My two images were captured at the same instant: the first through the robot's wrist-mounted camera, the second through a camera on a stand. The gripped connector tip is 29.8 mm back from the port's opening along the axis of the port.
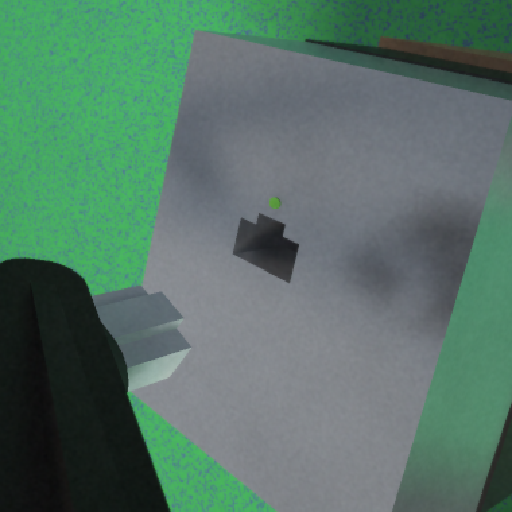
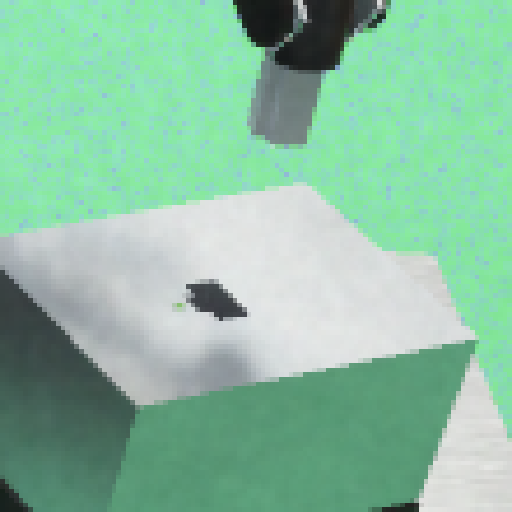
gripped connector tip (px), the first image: (155, 329)
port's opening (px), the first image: (264, 249)
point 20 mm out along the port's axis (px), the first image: (186, 262)
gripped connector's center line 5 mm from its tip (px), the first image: (132, 336)
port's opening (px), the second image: (217, 300)
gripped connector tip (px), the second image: (279, 132)
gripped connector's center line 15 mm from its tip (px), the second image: (299, 50)
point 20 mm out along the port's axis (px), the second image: (246, 201)
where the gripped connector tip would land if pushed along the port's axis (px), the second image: (234, 279)
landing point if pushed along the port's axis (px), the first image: (279, 301)

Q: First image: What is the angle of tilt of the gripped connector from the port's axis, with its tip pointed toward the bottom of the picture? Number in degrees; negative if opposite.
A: -2

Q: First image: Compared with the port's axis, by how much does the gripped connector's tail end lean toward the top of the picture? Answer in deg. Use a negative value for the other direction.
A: -2

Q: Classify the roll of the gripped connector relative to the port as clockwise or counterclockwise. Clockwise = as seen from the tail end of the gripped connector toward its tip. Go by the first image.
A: clockwise

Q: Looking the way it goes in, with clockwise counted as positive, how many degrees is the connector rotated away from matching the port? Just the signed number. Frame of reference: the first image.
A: +22

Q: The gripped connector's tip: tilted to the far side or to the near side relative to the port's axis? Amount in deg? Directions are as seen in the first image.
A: 3 deg to the far side

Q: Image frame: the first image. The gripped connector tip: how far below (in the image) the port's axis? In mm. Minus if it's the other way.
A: 8.8

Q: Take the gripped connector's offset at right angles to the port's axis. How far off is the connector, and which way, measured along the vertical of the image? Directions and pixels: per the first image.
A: 8.8 mm toward the bottom

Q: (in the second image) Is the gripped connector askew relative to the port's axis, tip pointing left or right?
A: right

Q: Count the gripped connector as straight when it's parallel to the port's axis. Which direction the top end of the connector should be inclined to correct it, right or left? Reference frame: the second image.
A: It should be inclined to the right.

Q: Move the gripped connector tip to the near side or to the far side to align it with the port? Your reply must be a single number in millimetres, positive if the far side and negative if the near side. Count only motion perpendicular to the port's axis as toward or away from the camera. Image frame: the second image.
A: -8.6

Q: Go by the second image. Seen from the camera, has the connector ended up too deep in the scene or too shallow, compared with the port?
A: Too deep
